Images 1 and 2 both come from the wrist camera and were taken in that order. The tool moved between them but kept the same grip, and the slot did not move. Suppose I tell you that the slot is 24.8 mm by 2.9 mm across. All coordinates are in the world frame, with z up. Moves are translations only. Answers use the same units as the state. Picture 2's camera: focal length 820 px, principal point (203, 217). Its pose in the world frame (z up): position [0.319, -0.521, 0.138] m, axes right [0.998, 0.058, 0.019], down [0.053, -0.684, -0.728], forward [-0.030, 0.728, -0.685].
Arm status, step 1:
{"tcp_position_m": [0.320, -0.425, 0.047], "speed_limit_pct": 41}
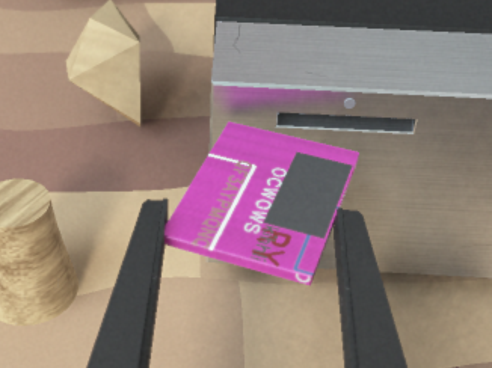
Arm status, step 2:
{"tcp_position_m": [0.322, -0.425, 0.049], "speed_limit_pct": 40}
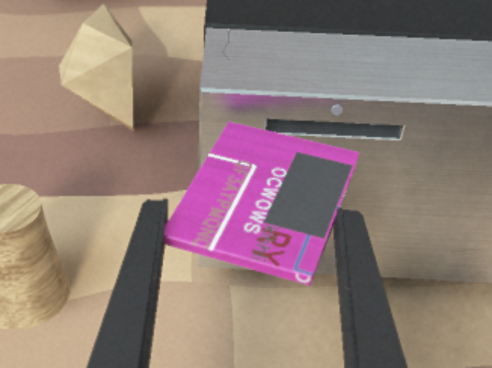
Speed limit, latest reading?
40%
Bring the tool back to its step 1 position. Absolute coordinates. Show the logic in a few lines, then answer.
Now at [0.322, -0.425, 0.049]
Move by [-0.002, 0.000, -0.002]
x: 0.322 - 0.002 = 0.320
y: -0.425 + 0.000 = -0.425
z: 0.049 - 0.002 = 0.047
Final answer: [0.320, -0.425, 0.047]
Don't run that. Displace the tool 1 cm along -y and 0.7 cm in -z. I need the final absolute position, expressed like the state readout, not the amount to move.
[0.322, -0.435, 0.042]
